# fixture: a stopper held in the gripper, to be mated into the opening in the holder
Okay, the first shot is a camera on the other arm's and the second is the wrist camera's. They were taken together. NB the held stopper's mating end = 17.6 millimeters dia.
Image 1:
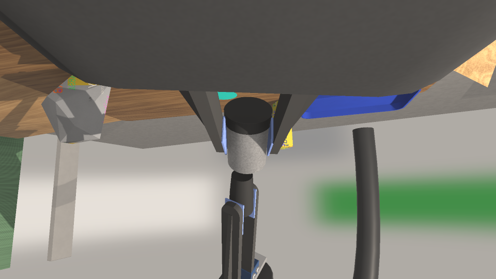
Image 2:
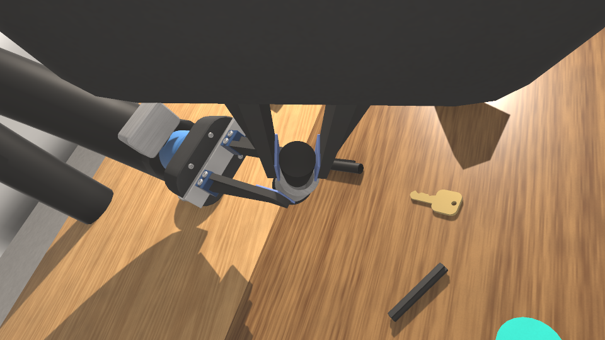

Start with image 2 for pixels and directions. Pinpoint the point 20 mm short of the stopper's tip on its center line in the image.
(297, 165)
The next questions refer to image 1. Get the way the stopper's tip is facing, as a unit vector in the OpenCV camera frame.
[0.03, -0.86, -0.52]
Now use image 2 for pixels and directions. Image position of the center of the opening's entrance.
(299, 175)
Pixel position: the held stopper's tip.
(297, 174)
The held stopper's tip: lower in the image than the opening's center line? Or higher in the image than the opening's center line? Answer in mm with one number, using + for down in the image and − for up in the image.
1.7
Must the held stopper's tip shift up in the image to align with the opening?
yes
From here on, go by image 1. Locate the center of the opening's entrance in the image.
(246, 160)
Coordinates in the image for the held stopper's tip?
(242, 174)
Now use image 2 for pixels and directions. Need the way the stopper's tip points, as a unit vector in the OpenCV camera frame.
[-0.02, 0.25, 0.97]
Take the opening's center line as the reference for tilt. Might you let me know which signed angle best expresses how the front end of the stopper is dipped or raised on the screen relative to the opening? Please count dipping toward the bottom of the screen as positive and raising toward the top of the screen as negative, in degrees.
+4°
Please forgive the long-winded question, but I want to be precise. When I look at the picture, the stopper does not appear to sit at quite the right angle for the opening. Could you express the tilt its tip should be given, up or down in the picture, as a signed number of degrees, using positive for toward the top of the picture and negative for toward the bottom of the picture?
+4°
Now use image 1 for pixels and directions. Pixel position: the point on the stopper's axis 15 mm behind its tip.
(241, 190)
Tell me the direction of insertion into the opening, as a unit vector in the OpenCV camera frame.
[0.03, -0.77, -0.63]
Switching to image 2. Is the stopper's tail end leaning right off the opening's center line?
no
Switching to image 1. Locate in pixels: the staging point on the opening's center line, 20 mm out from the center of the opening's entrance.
(246, 180)
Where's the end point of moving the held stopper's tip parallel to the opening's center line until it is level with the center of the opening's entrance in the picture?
(242, 162)
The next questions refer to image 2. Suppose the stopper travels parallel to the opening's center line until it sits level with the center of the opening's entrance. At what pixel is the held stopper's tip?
(294, 178)
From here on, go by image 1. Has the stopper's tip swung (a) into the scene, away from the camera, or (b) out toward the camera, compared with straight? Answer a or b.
a
